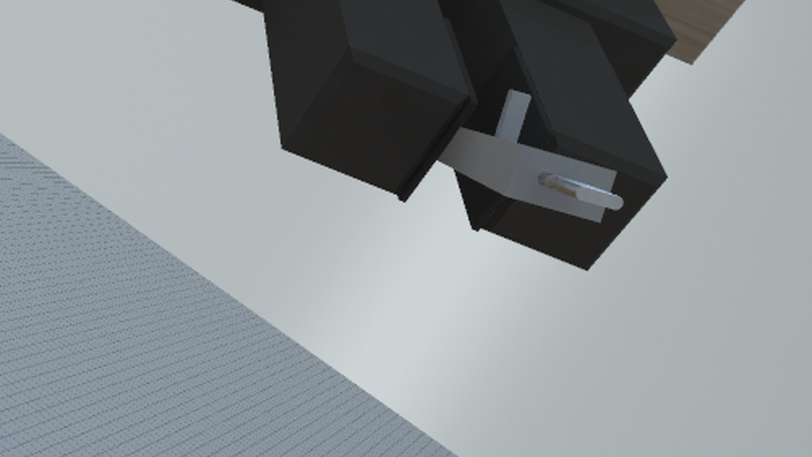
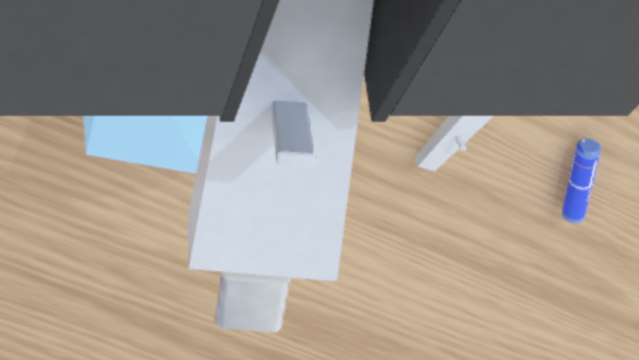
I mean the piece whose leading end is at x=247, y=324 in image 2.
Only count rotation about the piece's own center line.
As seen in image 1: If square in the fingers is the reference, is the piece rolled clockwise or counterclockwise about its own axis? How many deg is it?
counterclockwise, 6 degrees
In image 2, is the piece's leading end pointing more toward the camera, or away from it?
away
